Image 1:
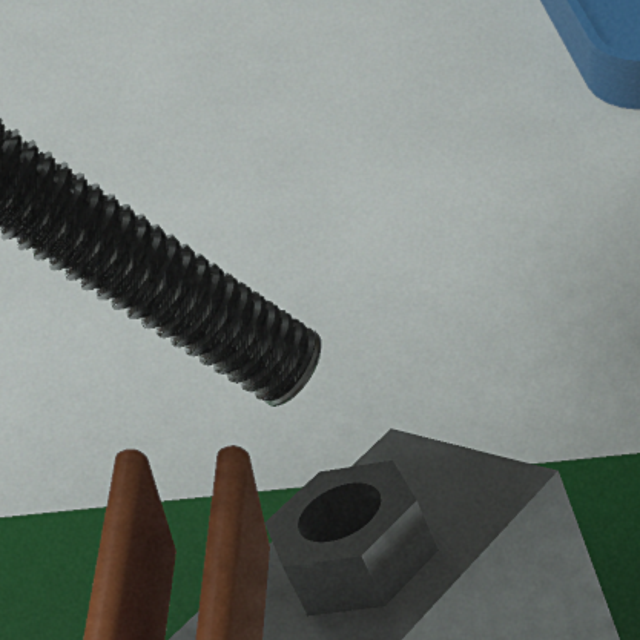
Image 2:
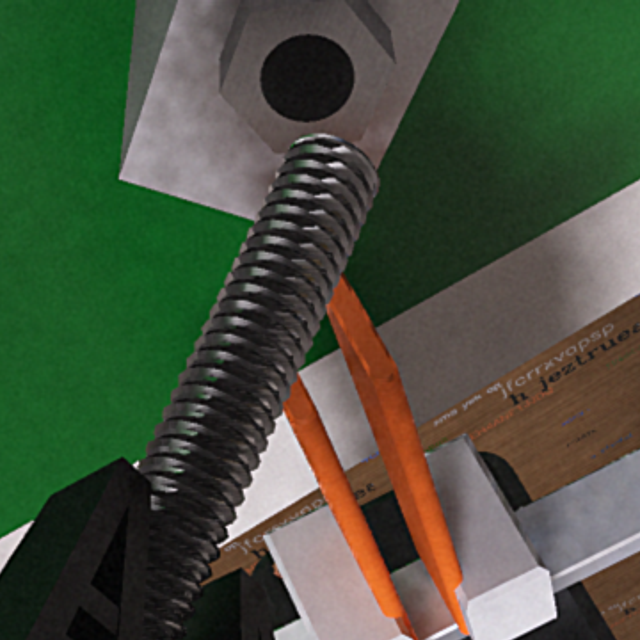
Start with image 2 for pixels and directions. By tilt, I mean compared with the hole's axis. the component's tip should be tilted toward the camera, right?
no

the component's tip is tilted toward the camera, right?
yes

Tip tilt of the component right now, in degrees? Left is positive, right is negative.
-24°

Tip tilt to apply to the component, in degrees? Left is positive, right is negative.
+24°

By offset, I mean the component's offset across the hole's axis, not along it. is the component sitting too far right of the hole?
yes

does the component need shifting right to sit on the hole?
no

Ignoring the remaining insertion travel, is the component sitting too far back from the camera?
No.
